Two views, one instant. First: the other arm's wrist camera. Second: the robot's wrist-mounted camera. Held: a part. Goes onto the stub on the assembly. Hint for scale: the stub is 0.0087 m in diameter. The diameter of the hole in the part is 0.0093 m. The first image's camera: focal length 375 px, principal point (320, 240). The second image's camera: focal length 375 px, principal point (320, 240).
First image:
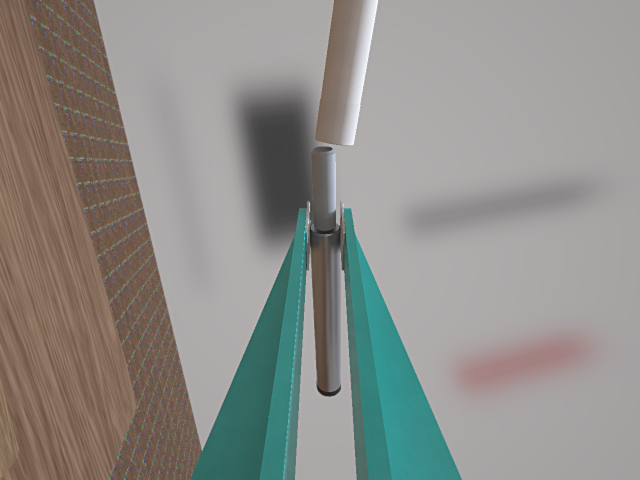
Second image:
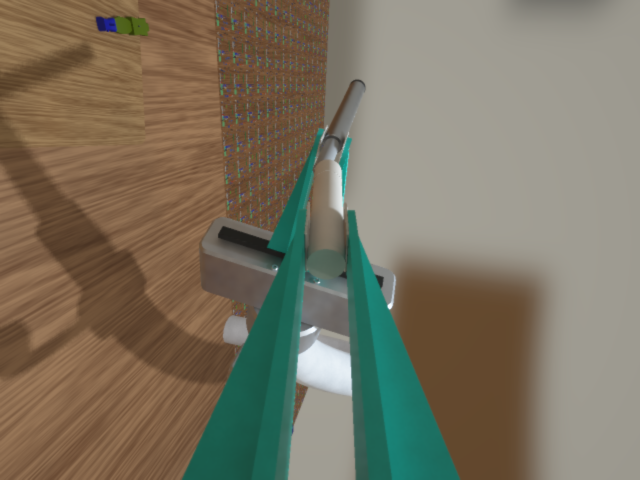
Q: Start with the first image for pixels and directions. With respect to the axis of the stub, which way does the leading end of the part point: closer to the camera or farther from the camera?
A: Closer
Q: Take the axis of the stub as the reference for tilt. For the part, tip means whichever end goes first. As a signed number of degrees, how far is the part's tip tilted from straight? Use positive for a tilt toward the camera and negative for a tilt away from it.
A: +9°
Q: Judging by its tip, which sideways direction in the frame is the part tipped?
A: Left
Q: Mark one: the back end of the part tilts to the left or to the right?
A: right
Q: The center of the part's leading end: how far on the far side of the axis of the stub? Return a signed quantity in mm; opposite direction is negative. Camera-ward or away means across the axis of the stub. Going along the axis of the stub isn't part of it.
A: 2
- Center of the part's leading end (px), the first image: (334, 142)
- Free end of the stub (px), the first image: (323, 149)
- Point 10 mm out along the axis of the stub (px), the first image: (322, 119)
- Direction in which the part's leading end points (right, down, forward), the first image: [-0.14, 0.92, 0.37]
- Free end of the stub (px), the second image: (320, 171)
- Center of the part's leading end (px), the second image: (327, 171)
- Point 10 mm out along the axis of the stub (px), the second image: (315, 182)
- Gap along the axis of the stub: 2 mm
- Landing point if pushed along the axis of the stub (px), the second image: (328, 170)
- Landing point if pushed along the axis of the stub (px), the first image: (334, 146)
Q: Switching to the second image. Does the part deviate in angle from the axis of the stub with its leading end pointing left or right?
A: Left
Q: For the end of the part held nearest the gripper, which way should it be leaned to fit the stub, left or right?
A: left
